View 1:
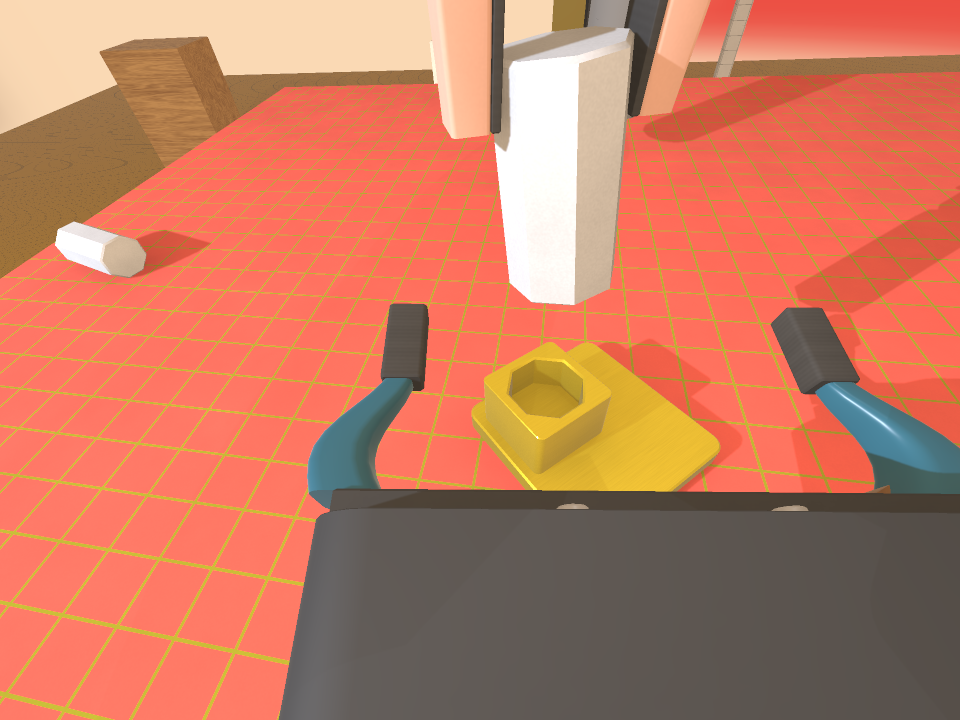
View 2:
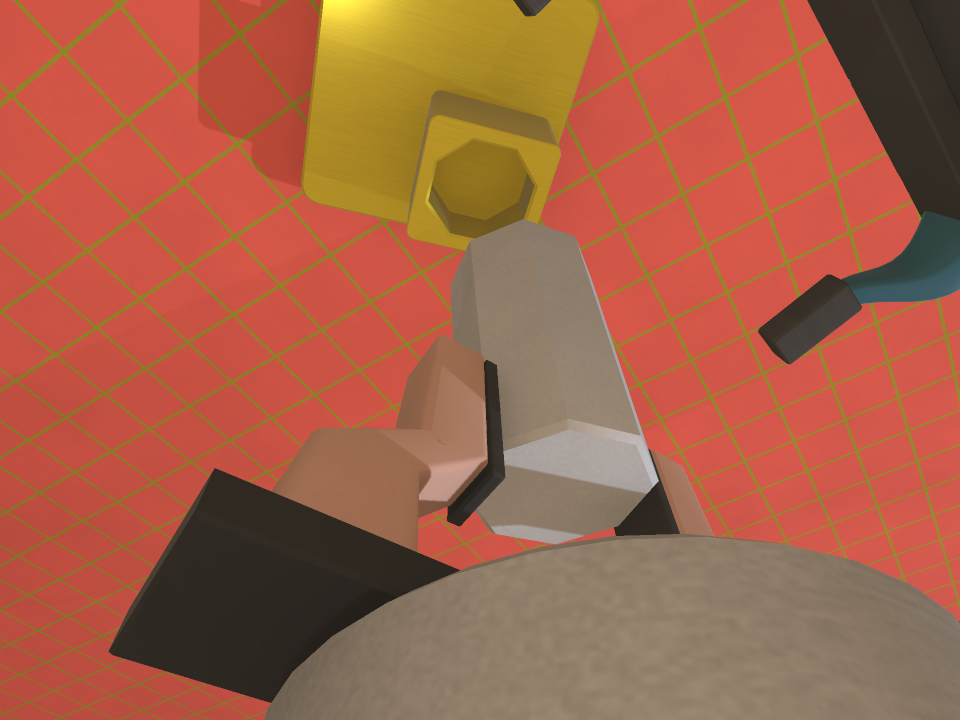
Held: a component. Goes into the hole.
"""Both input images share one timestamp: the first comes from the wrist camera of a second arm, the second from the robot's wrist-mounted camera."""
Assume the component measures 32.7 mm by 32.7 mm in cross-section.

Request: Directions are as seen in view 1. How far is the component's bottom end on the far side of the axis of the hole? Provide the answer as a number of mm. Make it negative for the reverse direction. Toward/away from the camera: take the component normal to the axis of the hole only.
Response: -9.2
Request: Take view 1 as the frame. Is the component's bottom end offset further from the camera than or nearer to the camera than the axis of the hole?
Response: nearer
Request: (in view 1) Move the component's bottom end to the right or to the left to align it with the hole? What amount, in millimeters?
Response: 1.4 mm left
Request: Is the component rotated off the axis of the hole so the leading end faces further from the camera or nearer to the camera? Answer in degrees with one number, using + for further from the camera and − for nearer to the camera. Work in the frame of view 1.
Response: -1.3
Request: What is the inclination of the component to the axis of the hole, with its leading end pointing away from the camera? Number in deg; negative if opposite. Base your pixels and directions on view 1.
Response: -1.3
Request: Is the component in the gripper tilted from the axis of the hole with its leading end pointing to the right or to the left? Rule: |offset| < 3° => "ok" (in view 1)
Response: right
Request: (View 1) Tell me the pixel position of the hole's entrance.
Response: (546, 385)
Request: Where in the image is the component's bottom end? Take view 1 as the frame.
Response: (561, 276)
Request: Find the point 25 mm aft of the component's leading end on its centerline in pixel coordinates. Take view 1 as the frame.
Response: (560, 207)
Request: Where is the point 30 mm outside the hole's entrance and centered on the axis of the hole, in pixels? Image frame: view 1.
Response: (551, 339)
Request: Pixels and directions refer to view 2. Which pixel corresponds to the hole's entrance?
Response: (481, 194)
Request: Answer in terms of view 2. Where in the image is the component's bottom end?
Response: (520, 279)
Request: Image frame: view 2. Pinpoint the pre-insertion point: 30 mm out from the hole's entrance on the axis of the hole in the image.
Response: (485, 232)
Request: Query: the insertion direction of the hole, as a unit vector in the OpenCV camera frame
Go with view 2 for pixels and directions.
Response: [-0.04, -0.59, 0.81]
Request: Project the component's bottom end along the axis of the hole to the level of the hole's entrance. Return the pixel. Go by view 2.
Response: (503, 177)
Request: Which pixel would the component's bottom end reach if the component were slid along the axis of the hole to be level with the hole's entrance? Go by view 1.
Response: (547, 401)
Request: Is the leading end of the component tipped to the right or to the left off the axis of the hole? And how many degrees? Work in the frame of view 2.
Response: 0.9° left
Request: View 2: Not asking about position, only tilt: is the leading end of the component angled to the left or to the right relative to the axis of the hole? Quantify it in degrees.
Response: 0.9° left
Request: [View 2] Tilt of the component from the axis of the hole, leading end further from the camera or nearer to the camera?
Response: nearer
